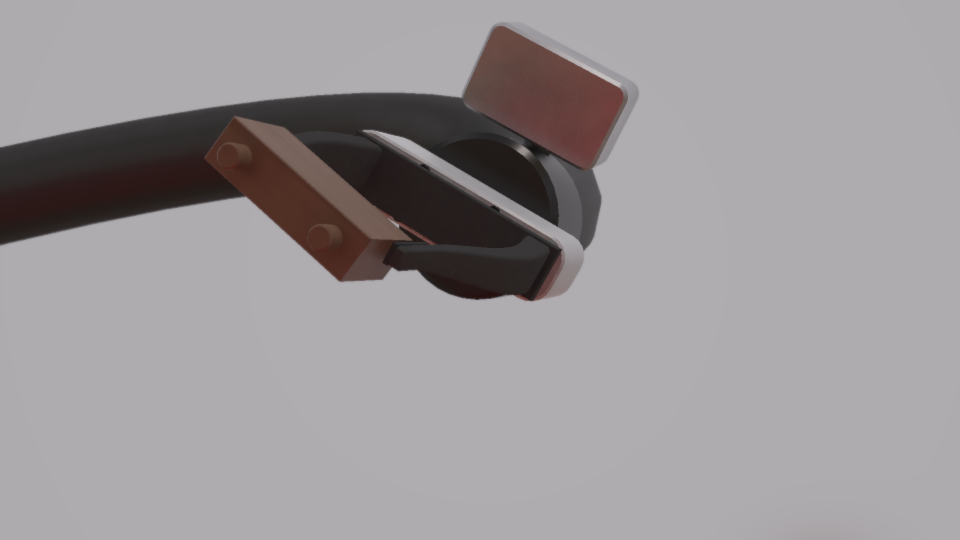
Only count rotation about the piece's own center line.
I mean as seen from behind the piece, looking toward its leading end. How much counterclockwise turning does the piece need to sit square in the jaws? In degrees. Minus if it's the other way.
-9
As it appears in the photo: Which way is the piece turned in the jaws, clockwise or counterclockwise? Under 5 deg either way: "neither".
clockwise
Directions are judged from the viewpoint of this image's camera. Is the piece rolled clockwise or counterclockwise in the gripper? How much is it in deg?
clockwise, 9 deg
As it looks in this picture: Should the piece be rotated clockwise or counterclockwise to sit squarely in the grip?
counterclockwise
